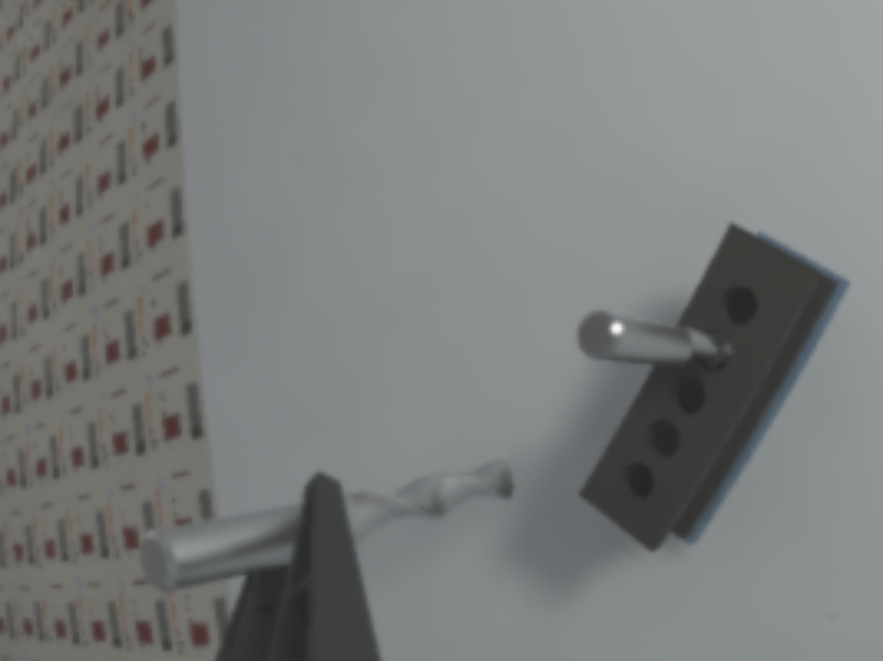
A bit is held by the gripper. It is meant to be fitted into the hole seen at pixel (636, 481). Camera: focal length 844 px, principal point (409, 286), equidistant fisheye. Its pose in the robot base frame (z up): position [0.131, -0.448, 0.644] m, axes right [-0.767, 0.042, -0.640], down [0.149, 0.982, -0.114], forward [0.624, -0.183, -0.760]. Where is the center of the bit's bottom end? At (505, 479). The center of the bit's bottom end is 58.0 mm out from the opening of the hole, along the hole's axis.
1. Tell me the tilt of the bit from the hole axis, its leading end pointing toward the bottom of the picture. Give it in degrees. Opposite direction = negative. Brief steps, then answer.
Leading end at (505, 479)
50 mm back along its center line: (360, 516)
If it were straight, that would be at (362, 496)
The difference has a component of 20.3 px toward the bottom of the picture
At about 5.1 px/mm, that's 20.3 / 5.1 = 4.0 mm
Its back end leans asin(4.0 / 50) = 5° that way, so its leading end points toward the top of the picture
Answer: -5
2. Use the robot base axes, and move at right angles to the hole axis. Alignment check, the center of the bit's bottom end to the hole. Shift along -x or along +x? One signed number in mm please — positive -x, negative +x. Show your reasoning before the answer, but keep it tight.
Move toward the bottom of the picture ≈ 6.3 mm, along [-0.12, 0.99, 0.00]
Move to the far side ≈ -7.2 mm, along [0.99, 0.12, 0.00]
x: 6.3 × -0.12 + -7.2 × 0.99 = -7.9 mm
Answer: +7.9
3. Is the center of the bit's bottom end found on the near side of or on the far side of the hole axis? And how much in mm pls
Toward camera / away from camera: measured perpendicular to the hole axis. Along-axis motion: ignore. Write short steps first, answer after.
Leading end at (505, 479), hole at (636, 481)
Gap along the axis ≈ 58.0 mm
Pushed straight in, it lands at (611, 464)
Its miss has a component of 22.0 px to the far side
Scale that way ≈ 3.04 px/mm
Offset = 22.0 / 3.04 = 7.2 mm
Answer: 7.2 mm to the far side
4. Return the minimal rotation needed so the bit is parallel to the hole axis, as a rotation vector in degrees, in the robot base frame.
[5, -1, 0]
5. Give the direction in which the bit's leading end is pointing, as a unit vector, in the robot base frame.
[-0.02, -0.08, -1.00]
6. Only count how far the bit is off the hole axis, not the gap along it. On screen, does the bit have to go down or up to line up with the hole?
Down
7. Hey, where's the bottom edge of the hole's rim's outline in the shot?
(639, 500)
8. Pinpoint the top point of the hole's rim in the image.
(633, 462)
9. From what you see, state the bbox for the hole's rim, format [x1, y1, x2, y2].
[619, 462, 653, 500]
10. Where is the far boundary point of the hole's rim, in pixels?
(619, 484)
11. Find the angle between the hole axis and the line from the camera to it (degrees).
25
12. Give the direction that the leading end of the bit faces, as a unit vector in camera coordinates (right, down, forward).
[0.65, 0.03, 0.76]
